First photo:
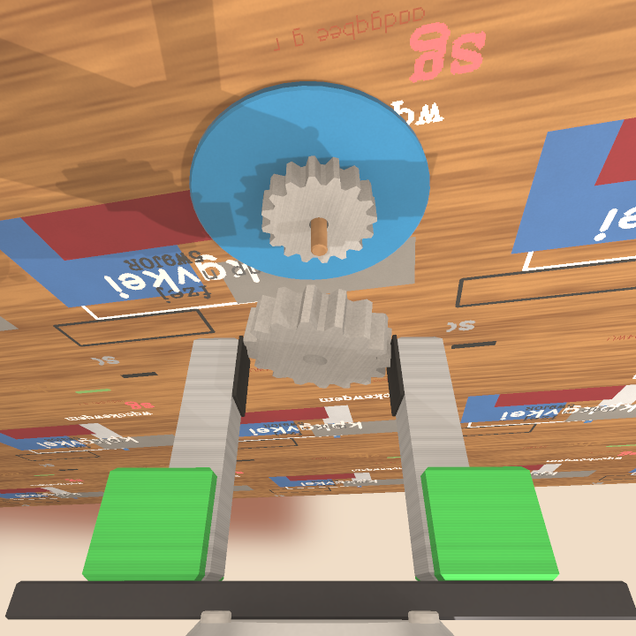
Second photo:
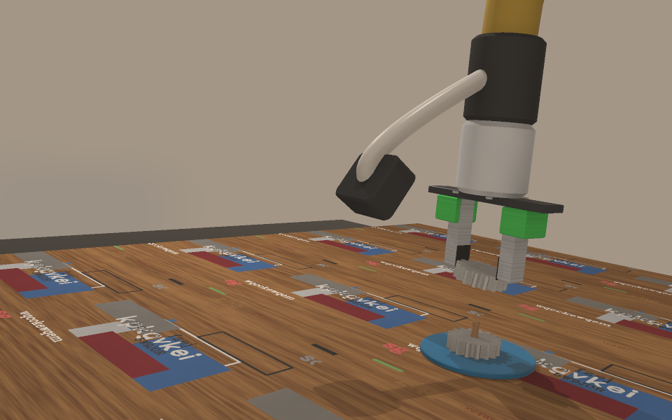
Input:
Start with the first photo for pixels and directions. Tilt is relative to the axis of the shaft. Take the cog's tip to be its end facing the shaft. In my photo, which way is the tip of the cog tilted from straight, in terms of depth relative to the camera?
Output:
Toward the camera

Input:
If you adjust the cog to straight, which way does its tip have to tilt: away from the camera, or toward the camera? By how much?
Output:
Away from the camera, 3.0 degrees

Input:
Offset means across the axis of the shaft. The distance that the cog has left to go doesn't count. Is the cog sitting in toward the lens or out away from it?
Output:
in

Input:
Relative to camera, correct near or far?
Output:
Far

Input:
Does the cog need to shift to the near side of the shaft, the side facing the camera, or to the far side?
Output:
far

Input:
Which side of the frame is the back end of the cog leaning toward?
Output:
Left
